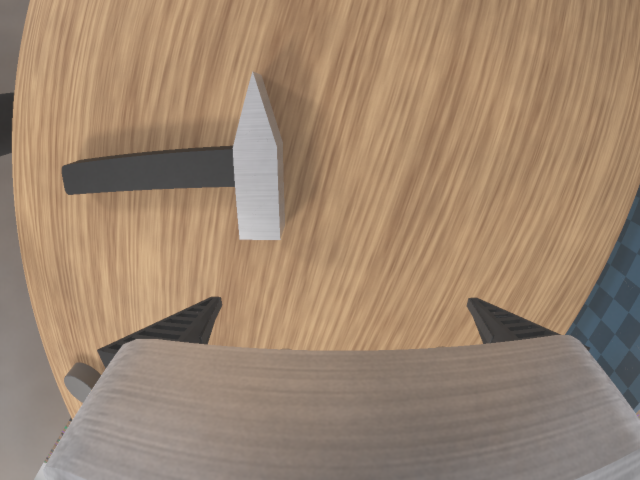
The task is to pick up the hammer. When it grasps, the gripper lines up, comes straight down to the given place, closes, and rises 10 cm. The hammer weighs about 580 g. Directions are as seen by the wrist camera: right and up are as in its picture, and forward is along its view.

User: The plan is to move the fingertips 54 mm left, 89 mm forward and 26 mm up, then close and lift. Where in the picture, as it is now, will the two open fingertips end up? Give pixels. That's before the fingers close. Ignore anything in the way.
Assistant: (184, 237) and (330, 238)

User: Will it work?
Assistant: No.

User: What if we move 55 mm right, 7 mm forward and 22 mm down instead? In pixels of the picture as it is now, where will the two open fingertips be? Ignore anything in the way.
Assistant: (355, 349) and (550, 335)

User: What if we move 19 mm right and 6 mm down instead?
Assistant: (268, 317) and (503, 313)

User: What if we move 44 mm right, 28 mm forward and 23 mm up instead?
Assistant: (330, 242) and (518, 243)

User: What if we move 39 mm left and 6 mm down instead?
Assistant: (140, 309) and (375, 320)

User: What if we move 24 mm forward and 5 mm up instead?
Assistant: (236, 281) and (446, 283)

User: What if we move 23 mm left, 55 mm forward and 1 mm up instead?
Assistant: (212, 281) and (387, 284)

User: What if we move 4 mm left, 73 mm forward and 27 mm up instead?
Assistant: (249, 235) and (412, 237)

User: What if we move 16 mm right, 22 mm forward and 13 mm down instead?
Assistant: (268, 320) and (474, 317)
